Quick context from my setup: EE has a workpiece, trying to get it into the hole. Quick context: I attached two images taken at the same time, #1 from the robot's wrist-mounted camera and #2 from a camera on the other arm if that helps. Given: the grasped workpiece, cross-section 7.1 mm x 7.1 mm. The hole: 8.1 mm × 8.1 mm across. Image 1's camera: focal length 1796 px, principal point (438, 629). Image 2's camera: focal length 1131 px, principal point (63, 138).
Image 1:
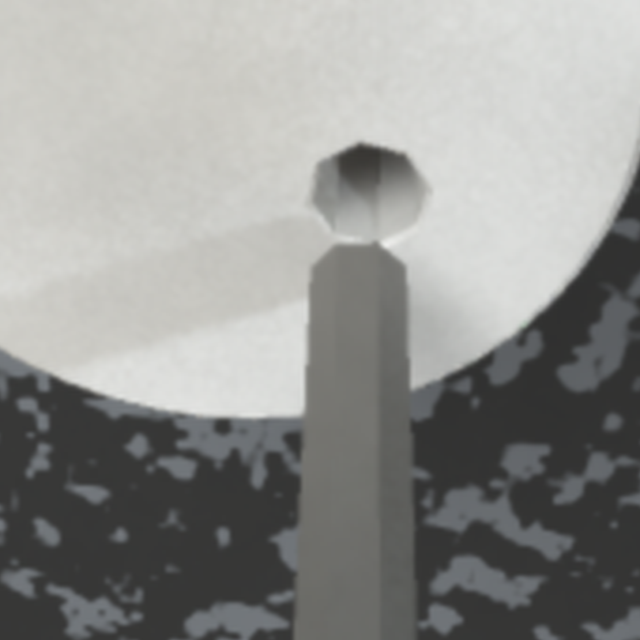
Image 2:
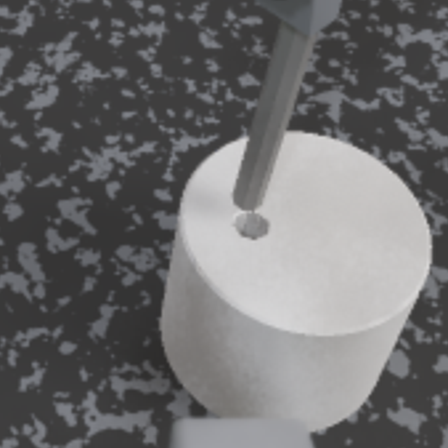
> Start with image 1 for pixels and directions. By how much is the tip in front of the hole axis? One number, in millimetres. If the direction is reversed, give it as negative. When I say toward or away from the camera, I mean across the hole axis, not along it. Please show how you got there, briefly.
Image 1: tip at (359, 283), hole at (369, 197)
Image 2: tip at (247, 199), hole at (251, 224)
Let g be the gap along the axis, d the offset away from image 1's camera, and s the offset to the right in image 1
s ≈ -0.6 mm
In image 1 it looks 6.2 mm out along the axis: 0.55 g + 0.84 d = 6.2
In image 2 it looks -2.5 mm across the axis (right is positive): -0.84 d - 0.54 s = -2.5
Solving: g = 6.1 mm, d = 3.4 mm
Answer: -3.4

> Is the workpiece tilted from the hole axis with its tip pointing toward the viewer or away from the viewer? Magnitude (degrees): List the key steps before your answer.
Tip at (359, 283)
30 mm back along its center line: (356, 554)
If it were straight, that would be at (350, 571)
The difference has a component of 16.3 px toward the viewer
At about 11.46 px/mm, that's 16.3 / 11.46 = 1.4 mm
Its back end leans asin(1.4 / 30) = 3° that way, so its tip points away from the viewer
Answer: Away, 3°
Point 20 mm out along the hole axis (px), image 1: (364, 365)
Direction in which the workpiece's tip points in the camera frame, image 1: [-0.03, -0.70, 0.72]
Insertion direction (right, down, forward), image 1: [-0.01, -0.73, 0.68]
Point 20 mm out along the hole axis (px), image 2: (264, 172)
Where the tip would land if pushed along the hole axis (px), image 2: (243, 214)
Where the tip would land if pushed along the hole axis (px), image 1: (360, 234)
